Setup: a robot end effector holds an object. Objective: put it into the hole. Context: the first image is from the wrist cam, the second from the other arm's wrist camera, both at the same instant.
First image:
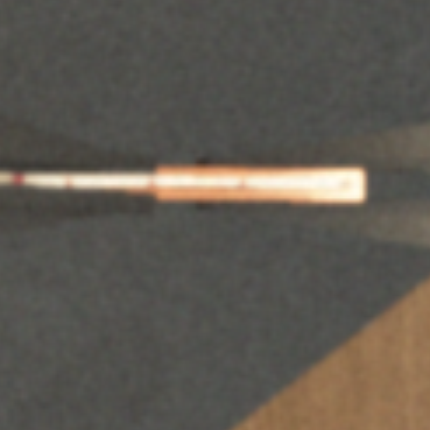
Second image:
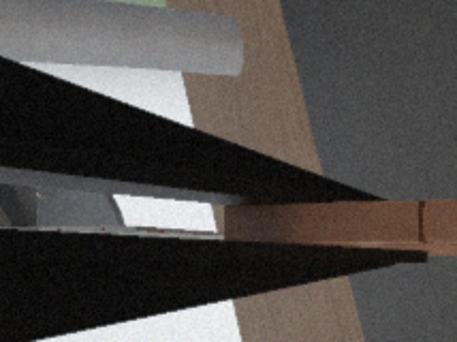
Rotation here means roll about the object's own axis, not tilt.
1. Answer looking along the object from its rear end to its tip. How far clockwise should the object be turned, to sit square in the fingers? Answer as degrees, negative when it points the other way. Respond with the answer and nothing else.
0
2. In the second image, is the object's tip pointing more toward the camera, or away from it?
toward
